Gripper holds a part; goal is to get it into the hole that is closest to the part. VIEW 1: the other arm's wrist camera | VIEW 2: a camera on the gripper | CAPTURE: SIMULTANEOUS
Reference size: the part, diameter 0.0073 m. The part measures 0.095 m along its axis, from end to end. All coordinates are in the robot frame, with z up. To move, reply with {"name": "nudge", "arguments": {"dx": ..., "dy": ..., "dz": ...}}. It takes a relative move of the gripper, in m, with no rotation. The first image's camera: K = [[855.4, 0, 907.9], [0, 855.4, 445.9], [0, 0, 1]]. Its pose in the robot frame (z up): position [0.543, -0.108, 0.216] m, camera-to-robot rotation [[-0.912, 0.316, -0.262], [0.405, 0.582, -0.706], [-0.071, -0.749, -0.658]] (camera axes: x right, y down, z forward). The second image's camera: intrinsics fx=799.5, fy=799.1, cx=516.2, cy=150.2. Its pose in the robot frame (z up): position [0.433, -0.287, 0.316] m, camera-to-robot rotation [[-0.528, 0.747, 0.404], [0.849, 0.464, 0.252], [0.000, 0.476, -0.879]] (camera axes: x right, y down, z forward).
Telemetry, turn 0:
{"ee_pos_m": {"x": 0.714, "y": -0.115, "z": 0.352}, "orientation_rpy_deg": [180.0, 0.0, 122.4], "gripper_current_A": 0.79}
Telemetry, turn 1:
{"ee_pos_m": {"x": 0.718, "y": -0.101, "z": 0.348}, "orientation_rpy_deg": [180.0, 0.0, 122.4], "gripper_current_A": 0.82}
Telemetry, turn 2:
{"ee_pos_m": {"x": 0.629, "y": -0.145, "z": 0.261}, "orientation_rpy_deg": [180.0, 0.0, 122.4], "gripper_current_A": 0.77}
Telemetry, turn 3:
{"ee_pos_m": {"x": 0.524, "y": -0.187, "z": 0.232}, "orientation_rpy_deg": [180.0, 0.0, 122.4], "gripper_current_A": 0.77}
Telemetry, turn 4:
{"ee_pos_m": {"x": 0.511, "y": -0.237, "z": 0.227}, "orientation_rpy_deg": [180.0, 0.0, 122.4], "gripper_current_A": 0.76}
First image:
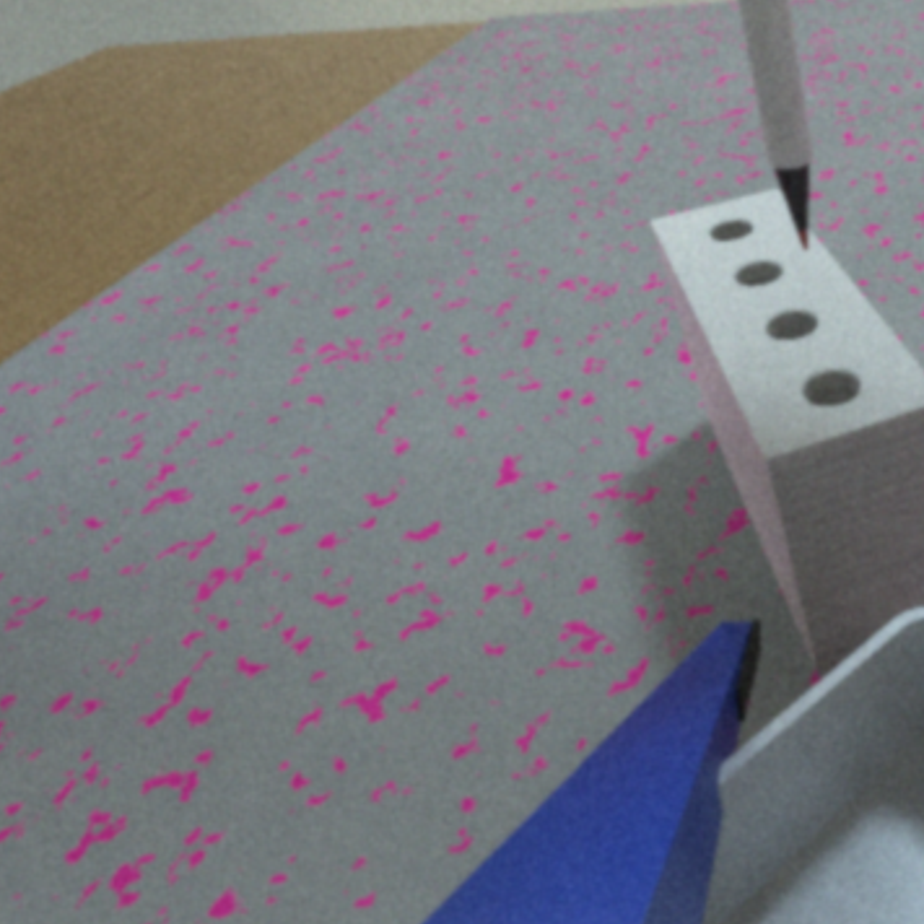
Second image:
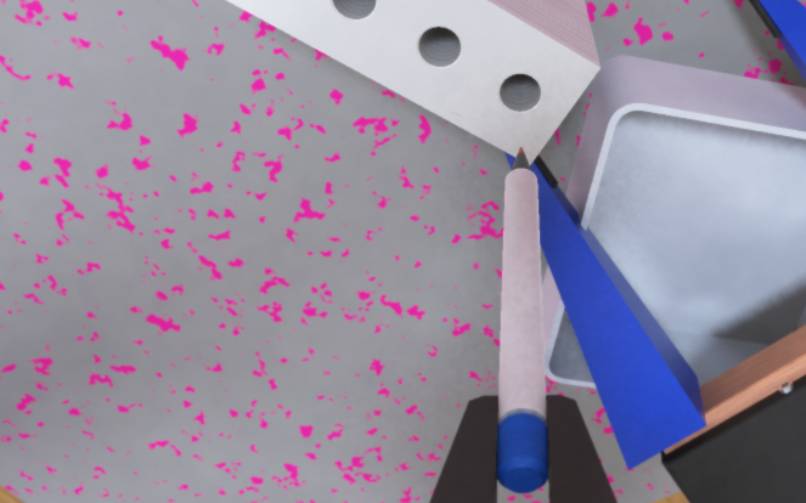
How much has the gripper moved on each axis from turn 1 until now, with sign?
{"x": -0.207, "y": -0.136, "z": -0.121}
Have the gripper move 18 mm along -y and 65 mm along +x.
{"name": "nudge", "arguments": {"dx": 0.065, "dy": -0.018, "dz": 0.000}}
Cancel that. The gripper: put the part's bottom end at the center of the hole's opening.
{"name": "nudge", "arguments": {"dx": -0.001, "dy": -0.001, "dz": -0.030}}
